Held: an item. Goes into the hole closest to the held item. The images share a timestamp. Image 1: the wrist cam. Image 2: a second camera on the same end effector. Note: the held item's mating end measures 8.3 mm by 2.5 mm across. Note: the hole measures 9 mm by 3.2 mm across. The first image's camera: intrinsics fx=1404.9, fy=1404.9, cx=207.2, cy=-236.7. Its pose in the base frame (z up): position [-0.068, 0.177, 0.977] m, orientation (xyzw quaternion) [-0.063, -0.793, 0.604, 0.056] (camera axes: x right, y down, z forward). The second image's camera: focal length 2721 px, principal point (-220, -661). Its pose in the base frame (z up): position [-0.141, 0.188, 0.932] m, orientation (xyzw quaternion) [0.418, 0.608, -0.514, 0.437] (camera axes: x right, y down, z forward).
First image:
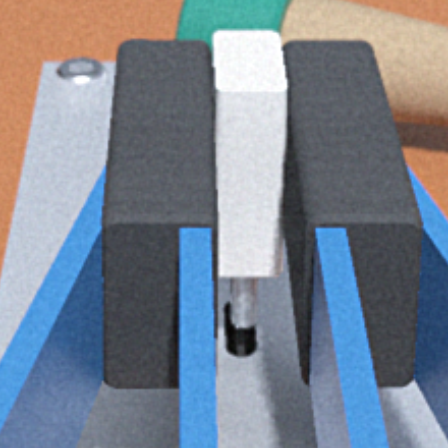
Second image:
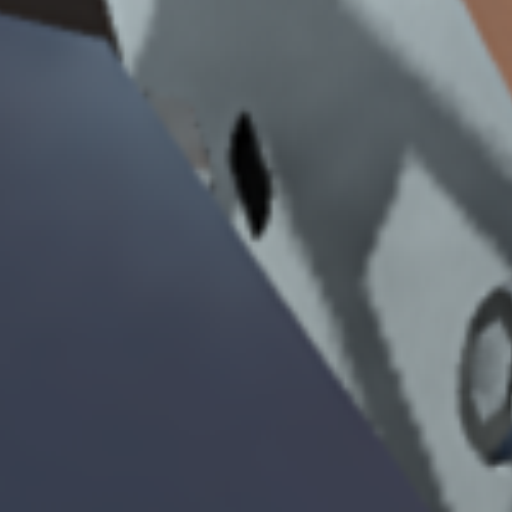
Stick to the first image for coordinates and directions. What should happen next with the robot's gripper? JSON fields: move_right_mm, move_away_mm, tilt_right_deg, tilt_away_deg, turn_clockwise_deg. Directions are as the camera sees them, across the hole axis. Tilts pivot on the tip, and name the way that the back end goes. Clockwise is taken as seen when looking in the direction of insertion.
{"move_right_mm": -0.2, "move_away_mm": 0.0, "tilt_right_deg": 0, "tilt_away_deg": 0, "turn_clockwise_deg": 0}
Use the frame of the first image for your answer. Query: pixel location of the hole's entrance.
(240, 327)
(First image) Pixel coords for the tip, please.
(242, 302)
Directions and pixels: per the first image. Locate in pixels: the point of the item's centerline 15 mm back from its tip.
(246, 168)
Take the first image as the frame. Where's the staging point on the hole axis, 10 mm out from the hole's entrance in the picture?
(241, 240)
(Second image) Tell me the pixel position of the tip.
(197, 157)
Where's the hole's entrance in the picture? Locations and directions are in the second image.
(250, 174)
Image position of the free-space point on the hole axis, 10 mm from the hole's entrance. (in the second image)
(61, 127)
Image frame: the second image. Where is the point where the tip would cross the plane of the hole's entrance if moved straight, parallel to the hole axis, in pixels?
(251, 170)
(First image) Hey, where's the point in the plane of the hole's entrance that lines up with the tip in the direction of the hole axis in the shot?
(242, 327)
